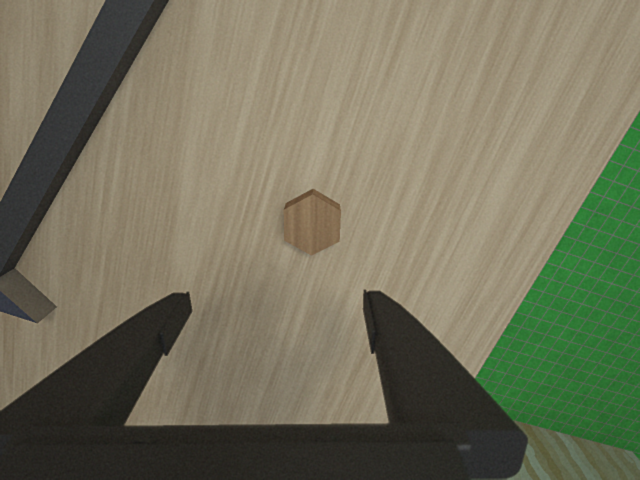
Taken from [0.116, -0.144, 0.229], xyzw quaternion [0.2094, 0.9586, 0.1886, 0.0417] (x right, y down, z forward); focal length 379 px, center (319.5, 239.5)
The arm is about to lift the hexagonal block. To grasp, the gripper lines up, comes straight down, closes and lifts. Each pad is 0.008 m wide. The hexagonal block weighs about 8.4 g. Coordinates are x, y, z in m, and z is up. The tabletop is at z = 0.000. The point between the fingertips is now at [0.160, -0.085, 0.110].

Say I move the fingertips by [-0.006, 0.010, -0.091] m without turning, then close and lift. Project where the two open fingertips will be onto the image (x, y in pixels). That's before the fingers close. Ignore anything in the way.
[257, 229] and [363, 227]

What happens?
The fingers miss it, and close on air.
